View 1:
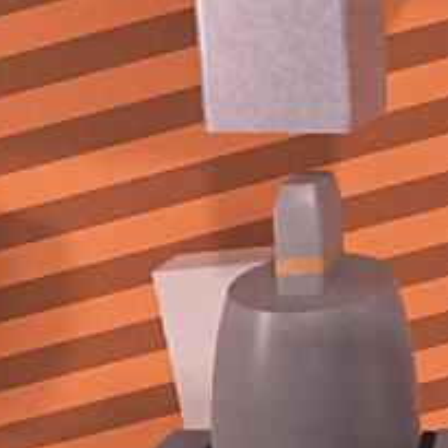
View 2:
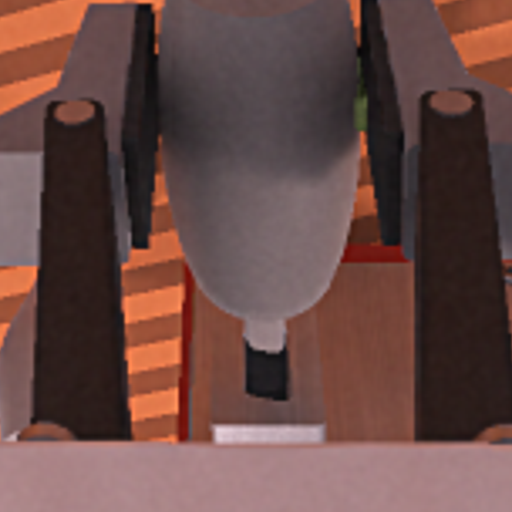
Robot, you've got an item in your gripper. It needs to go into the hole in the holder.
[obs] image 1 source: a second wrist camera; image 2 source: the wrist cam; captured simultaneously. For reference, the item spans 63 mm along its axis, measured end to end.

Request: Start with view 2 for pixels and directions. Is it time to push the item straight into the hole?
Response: Yes. It's lined up and straight, so slide it straight in.

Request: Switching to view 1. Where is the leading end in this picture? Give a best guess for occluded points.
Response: (308, 177)

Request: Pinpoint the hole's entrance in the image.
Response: (306, 119)

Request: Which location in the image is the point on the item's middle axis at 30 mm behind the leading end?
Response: (319, 388)

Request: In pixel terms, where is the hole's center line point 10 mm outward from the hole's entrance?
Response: (310, 195)

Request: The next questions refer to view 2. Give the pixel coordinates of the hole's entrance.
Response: (265, 362)

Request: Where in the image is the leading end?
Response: (264, 327)

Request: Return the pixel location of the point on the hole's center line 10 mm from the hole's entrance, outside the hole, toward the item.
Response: (264, 315)

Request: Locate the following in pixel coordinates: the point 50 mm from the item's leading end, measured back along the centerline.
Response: (256, 51)

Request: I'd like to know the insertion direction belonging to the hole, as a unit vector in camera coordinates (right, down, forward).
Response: [0.09, 0.86, 0.51]

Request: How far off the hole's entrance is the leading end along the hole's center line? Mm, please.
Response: 7.6 mm

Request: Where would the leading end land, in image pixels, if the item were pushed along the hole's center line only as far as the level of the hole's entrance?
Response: (266, 362)

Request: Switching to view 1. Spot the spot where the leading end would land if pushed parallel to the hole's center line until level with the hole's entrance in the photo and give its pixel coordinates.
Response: (305, 119)

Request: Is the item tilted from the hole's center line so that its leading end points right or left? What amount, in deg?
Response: Right, 0.3°
